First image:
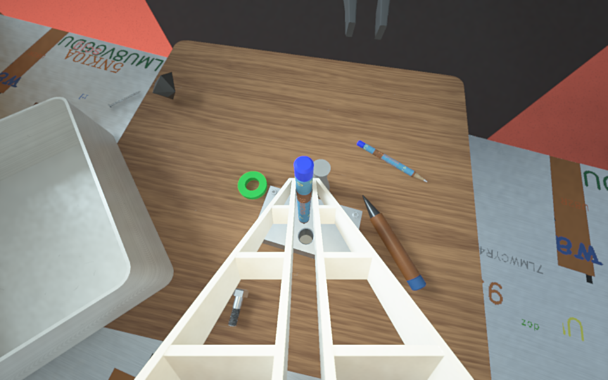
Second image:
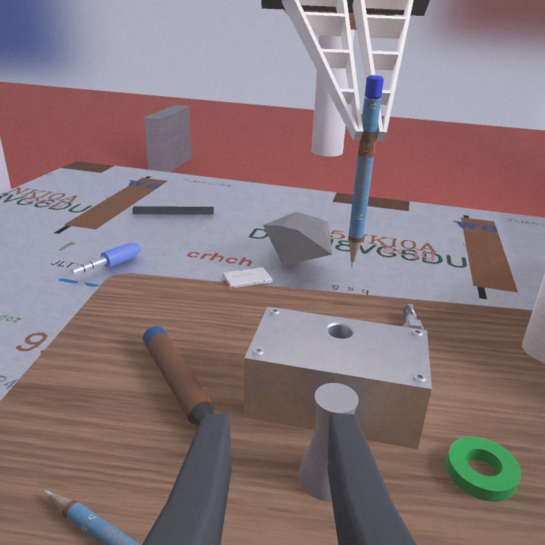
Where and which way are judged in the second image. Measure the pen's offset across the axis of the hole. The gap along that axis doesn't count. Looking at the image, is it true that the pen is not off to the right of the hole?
No
